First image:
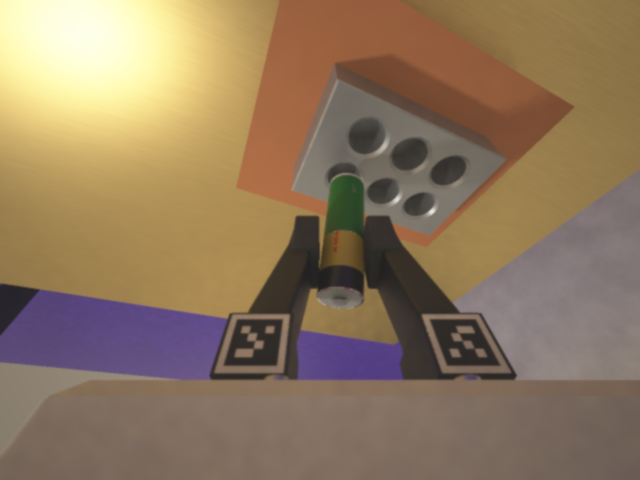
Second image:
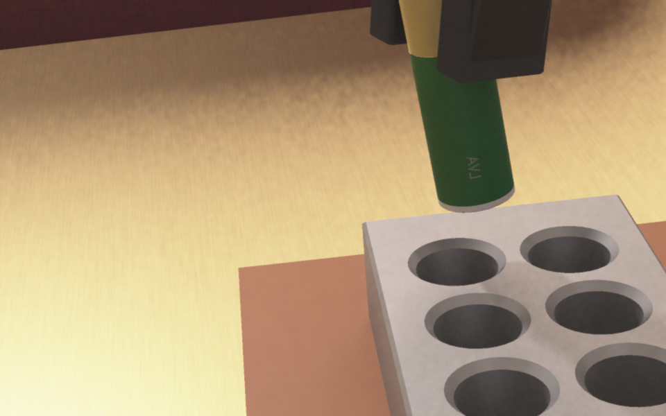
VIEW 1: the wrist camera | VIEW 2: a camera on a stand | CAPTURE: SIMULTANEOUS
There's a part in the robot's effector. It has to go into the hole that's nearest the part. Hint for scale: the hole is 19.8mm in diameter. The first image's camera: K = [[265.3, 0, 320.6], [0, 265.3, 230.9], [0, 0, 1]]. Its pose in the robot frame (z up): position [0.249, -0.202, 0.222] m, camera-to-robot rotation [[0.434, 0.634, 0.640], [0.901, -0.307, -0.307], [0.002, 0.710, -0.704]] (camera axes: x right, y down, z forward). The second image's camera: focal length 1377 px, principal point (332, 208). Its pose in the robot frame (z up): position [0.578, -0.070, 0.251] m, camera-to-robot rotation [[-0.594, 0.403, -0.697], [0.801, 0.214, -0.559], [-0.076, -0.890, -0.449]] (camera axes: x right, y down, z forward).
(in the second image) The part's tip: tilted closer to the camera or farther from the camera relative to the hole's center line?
closer

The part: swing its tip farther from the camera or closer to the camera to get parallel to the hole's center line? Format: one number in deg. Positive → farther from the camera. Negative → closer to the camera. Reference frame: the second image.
+2

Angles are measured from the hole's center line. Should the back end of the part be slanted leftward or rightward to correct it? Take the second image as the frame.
It should be slanted rightward.

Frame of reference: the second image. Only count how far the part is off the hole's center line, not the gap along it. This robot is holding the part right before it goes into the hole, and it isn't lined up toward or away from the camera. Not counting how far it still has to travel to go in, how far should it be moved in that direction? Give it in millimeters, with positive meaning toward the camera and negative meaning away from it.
+3 mm

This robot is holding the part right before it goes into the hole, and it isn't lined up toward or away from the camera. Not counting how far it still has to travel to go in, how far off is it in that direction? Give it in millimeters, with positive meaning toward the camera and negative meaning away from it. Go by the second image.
-3 mm
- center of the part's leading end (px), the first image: (346, 186)
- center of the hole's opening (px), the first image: (344, 179)
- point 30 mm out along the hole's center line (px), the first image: (348, 212)
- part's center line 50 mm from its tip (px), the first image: (342, 265)
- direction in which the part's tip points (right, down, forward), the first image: [0.10, -0.77, 0.63]
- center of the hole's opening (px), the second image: (456, 261)
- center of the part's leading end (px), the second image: (476, 196)
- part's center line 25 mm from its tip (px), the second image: (458, 98)
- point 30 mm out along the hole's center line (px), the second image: (452, 147)
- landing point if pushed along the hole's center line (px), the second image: (478, 253)
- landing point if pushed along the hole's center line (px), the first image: (345, 170)
